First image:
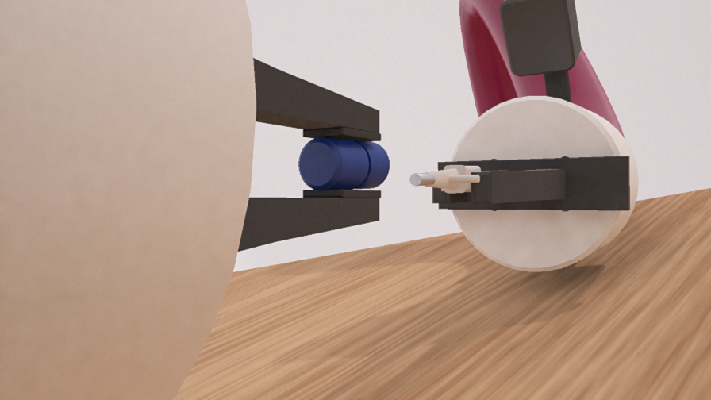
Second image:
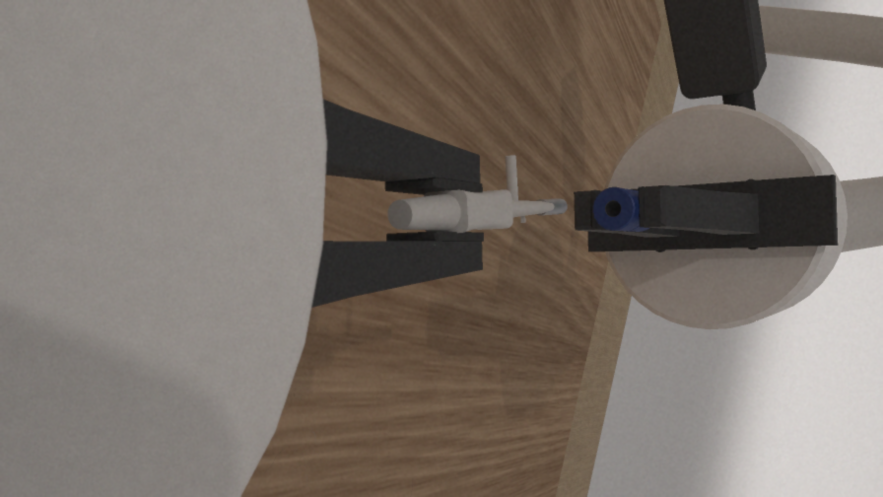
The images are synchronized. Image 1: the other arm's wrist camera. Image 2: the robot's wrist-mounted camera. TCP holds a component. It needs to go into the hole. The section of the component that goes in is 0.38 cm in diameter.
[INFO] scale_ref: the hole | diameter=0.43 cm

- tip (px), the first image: (415, 179)
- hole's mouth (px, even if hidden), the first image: (369, 165)
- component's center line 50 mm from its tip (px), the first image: (466, 178)
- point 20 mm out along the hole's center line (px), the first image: (404, 166)
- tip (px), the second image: (560, 206)
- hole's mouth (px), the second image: (613, 208)
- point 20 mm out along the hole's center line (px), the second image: (586, 205)
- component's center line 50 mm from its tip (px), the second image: (459, 211)
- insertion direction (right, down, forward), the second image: [0.52, -0.01, 0.86]
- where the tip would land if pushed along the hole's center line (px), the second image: (599, 210)
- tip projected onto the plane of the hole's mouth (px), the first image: (369, 180)
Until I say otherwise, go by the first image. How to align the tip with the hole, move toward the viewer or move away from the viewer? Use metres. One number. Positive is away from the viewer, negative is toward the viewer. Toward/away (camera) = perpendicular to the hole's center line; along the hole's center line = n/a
0.000
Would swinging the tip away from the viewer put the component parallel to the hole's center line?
yes
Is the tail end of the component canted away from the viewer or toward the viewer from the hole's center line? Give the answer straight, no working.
away
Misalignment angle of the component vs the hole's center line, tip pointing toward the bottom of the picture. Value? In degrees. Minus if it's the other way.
0
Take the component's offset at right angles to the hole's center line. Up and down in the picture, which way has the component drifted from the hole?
Down
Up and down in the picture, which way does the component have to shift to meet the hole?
Up
